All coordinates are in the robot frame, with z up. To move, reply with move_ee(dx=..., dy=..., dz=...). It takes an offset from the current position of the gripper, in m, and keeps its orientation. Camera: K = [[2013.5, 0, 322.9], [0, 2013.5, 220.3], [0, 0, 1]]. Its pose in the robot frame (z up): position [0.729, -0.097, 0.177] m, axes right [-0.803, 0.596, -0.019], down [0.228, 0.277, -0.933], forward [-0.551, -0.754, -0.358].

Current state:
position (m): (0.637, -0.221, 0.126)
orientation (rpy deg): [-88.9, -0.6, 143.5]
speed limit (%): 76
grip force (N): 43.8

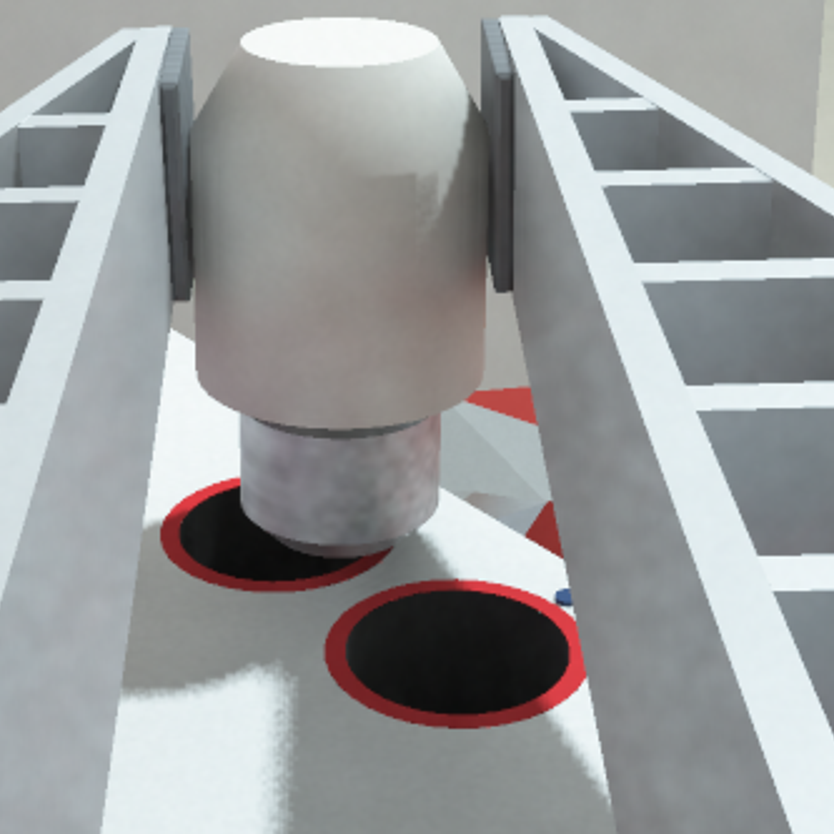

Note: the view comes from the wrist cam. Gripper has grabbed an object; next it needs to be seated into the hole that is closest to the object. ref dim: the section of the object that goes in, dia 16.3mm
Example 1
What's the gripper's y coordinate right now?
-0.221

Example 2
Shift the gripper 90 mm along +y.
move_ee(dx=0.000, dy=0.090, dz=0.000)

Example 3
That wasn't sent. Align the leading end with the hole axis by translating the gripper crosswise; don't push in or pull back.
move_ee(dx=0.003, dy=-0.004, dz=0.000)
